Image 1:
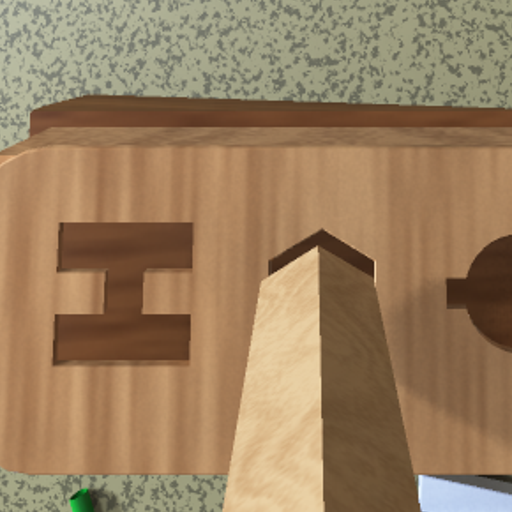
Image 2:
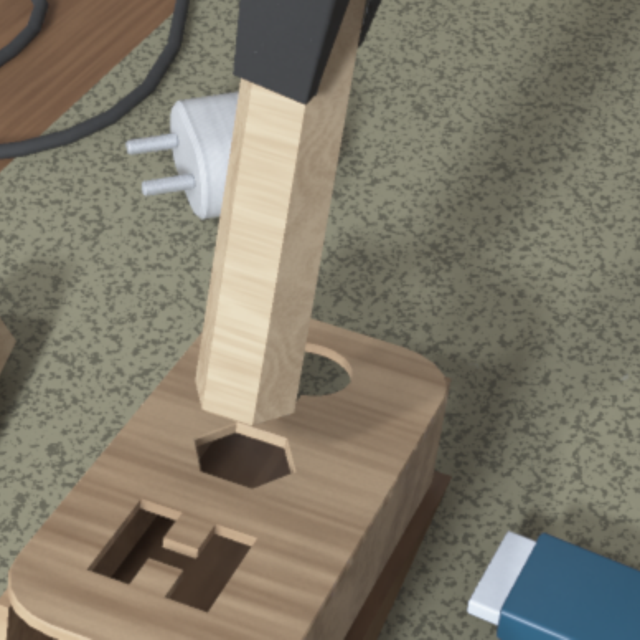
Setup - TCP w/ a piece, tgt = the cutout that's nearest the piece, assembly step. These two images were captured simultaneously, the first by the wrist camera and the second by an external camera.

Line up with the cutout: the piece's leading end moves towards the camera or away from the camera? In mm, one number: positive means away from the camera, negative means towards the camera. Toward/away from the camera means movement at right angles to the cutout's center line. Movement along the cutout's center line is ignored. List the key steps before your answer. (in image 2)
Image 2: tip at (243, 401), cutout at (244, 454)
Image 1: tip at (317, 311), cutout at (322, 293)
Let g be the gap along the axis, d the offset away from image 2's camera, and s the offset to the right in image 2
s ≈ -1.8 mm
In image 2 it looks 11.8 mm out along the axis: 0.81 g + 0.59 d = 11.8
In image 1 it looks -0.4 mm across the axis (right is positive): 0.89 d + 0.45 s = -0.4
Solving: g = 14.2 mm, d = 0.5 mm
=> -0.5

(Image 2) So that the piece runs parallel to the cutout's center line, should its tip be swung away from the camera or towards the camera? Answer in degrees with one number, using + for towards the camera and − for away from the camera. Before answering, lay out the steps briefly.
If it were straight, the piece would be seen about 56° from end-on
It's seen about 60° from end-on
Its rear end leans 60 - 56 = 4° away from the camera, so its tip points towards the camera
=> -4

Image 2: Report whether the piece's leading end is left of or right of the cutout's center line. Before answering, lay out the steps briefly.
Tip at (243, 401), cutout at (244, 454)
Gap along the axis ≈ 14.2 mm
Pushed straight in, it lands at (236, 452)
Its miss has a component of 8.1 px left
Scale that way ≈ 4.37 px/mm
Offset = 8.1 / 4.37 = 1.9 mm
=> Left
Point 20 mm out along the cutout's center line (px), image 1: (315, 336)
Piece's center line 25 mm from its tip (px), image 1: (318, 375)
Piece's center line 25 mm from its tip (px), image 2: (259, 303)
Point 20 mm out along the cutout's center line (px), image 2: (254, 382)
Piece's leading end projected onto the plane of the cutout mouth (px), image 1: (322, 283)
